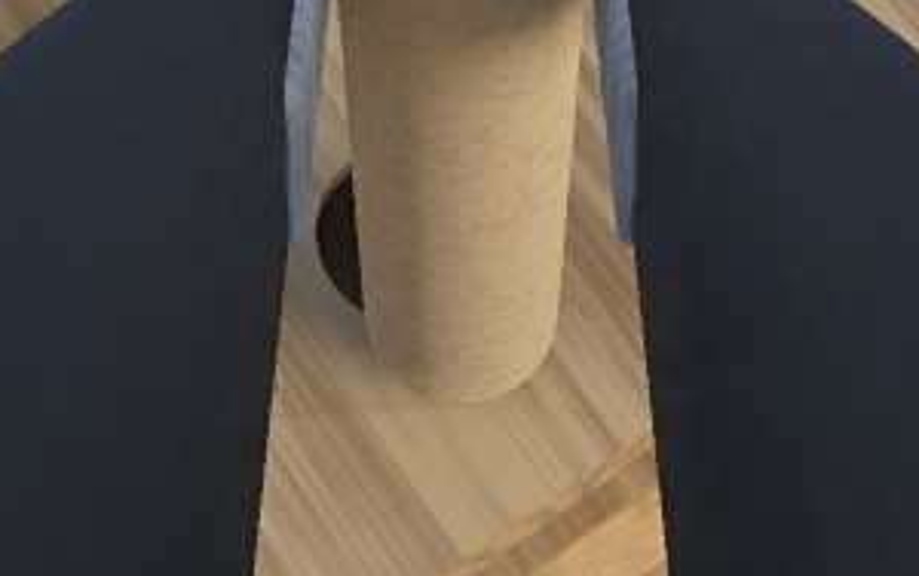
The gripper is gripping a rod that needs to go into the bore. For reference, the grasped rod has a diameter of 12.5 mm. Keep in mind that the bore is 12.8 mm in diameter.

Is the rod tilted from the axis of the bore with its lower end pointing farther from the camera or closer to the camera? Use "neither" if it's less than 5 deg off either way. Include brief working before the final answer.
If it were straight, the rod would be seen about 20° from end-on
It's seen about 19° from end-on
Its tail end leans 20 - 19 = 1° closer to the camera, so its lower end points farther from the camera
=> neither
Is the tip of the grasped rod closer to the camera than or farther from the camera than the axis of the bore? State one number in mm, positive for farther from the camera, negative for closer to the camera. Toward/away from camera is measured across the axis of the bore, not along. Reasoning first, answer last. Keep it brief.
Lower end at [461, 308], bore at [412, 231]
Gap along the axis ≈ 0.7 mm
Pushed straight in, it lands at [460, 312]
Its miss has a component of 66.9 px closer to the camera
Scale that way ≈ 14.63 px/mm
Offset = 66.9 / 14.63 = 4.6 mm
=> -4.6
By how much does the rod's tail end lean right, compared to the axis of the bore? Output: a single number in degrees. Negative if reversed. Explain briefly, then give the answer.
Lower end at [461, 308]
30 mm back along its center line: [461, 126]
If it were straight, that would be at [510, 126]
The difference has a component of 47.8 px left
At about 18.0 px/mm, that's 47.8 / 18.0 = 2.7 mm
Its tail end leans asin(2.7 / 30) = 5° that way, so its lower end points right
=> -5
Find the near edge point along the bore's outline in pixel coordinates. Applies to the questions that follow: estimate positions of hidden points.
[390, 323]
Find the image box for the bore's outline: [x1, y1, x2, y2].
[315, 141, 509, 325]
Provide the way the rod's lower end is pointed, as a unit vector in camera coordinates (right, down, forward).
[0.00, 0.53, 0.85]
